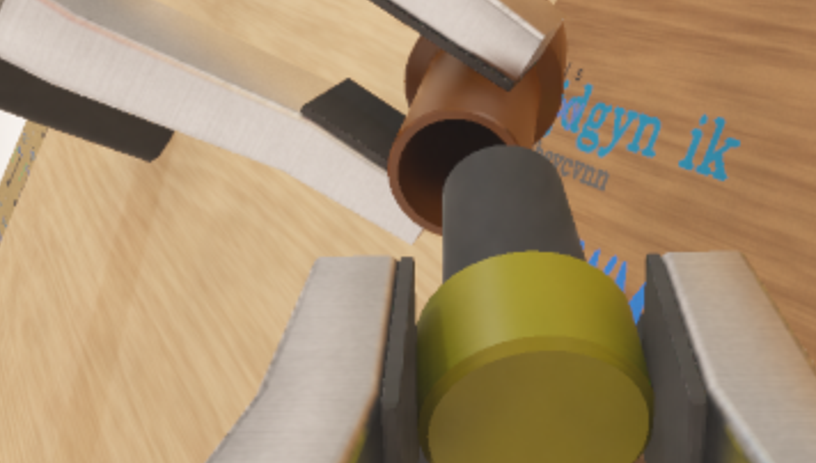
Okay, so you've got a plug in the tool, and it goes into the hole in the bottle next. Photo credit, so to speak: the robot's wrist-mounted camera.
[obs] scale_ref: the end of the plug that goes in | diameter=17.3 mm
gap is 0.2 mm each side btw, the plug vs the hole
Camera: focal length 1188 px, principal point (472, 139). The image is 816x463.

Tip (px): (503, 195)
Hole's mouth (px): (457, 175)
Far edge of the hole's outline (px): (444, 228)
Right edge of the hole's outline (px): (515, 189)
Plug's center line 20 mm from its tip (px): (518, 297)
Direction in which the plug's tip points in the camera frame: [-0.07, -0.55, 0.84]
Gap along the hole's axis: 21.1 mm
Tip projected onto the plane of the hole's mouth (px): (513, 139)
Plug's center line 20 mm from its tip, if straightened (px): (490, 264)
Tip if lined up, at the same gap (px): (439, 235)

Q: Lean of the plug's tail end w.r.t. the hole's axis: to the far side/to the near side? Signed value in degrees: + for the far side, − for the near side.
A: 10.9

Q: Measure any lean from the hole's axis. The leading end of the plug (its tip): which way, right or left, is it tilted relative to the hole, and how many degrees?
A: Left, 11.8°

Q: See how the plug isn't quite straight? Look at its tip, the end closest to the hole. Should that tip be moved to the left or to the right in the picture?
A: Right

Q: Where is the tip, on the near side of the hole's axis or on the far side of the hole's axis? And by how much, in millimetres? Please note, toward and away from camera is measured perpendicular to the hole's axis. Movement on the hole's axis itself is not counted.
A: 7.6 mm to the near side
